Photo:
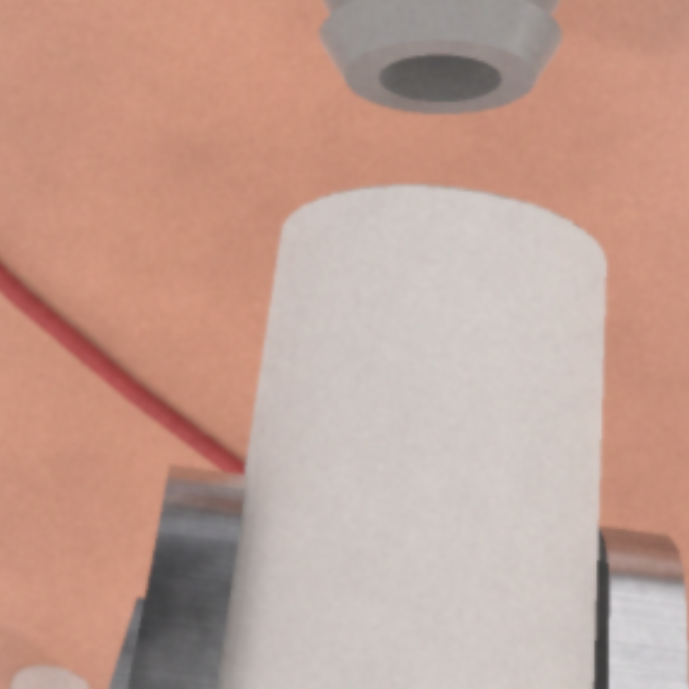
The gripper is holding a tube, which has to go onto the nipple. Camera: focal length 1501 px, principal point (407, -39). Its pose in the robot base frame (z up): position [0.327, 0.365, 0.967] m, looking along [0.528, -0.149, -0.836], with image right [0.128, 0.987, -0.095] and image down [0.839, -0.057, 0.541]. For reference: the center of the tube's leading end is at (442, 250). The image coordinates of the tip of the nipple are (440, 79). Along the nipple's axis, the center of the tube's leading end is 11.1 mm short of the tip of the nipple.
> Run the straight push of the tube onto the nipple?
No. Swing the tube's rear end 5 degrees right and 5 degrees away from the camera, pivoting on its leading end. Shift the tube 5 mm towards the camera. Then guide it straight on.
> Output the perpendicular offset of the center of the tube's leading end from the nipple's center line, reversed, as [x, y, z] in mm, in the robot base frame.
[-4.4, 0.5, 2.5]
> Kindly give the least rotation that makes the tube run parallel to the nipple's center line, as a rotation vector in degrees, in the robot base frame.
[-3, 6, 2]
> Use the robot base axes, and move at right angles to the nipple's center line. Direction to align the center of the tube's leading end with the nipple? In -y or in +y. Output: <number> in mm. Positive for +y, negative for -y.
0
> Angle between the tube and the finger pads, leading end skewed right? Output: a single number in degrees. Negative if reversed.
0
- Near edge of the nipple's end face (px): (440, 40)
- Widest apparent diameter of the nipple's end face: 191 px
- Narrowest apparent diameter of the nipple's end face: 74 px
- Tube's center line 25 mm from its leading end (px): (408, 626)
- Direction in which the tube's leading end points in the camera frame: [0.10, -0.84, 0.53]
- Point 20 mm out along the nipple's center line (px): (438, 360)
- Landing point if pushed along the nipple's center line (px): (443, 105)
